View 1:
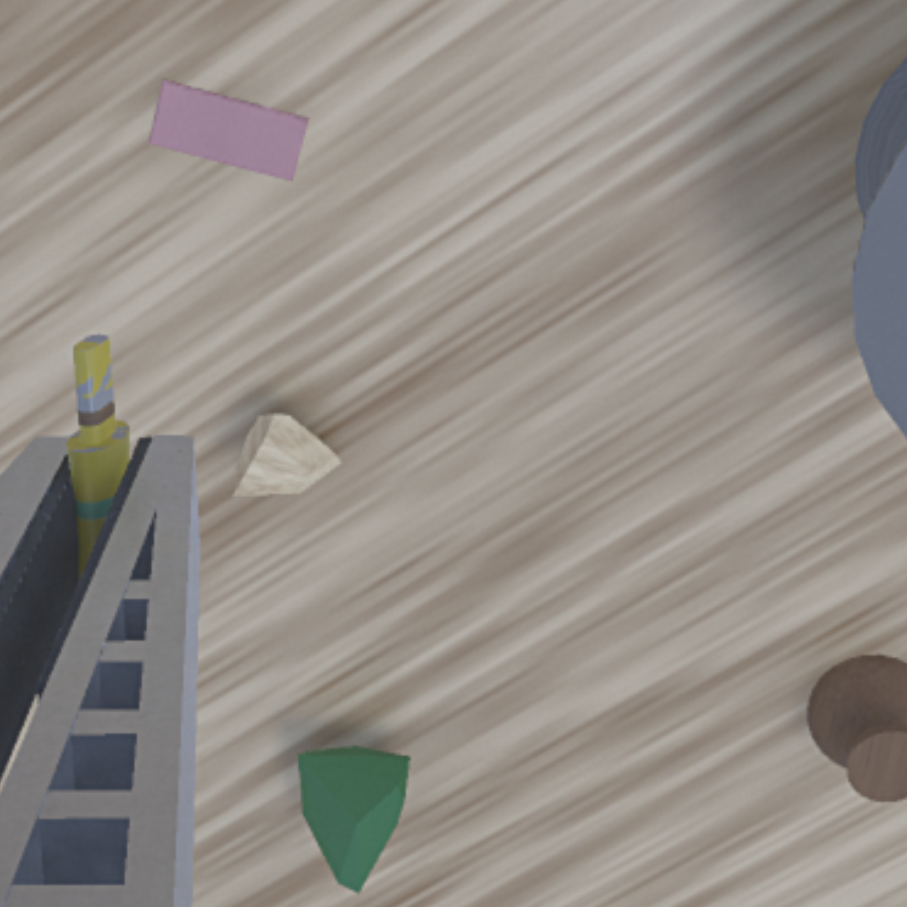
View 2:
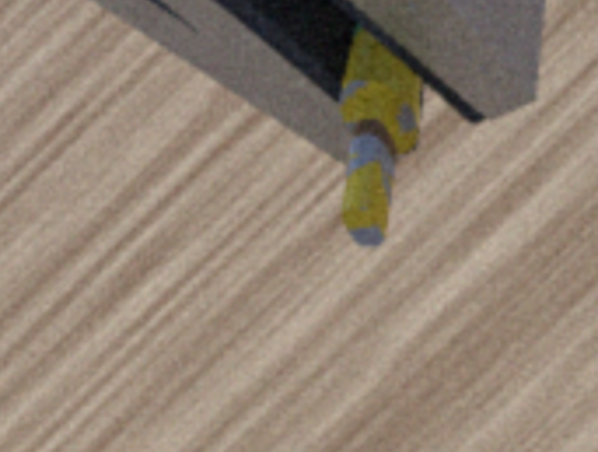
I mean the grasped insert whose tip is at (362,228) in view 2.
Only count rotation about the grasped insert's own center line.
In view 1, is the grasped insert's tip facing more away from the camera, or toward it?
toward
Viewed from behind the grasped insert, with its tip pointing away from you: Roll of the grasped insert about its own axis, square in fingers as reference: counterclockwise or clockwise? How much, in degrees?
19° counterclockwise
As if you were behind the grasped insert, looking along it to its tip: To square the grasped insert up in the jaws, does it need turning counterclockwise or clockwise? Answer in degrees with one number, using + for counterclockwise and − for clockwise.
-19
